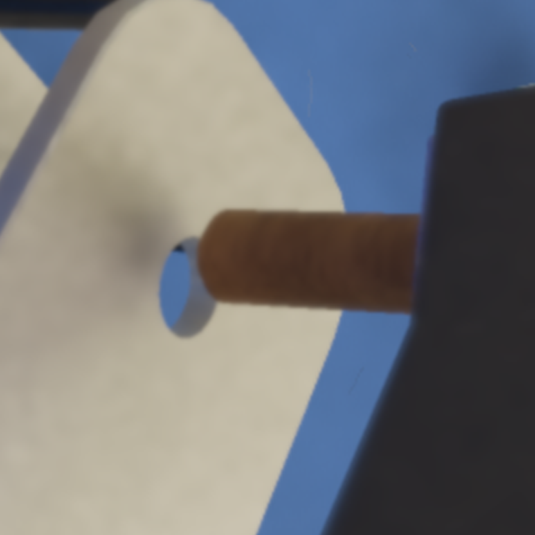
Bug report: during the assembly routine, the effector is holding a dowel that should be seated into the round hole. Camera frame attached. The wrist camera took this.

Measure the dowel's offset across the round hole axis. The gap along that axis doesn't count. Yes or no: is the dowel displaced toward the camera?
Yes
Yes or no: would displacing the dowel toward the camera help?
No
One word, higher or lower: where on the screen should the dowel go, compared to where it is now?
lower
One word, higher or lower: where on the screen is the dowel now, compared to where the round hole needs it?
higher
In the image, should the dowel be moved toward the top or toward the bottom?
Bottom
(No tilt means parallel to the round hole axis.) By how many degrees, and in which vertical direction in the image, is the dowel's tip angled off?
2° down
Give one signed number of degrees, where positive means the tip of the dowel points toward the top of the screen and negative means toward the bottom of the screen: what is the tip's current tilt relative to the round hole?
-2
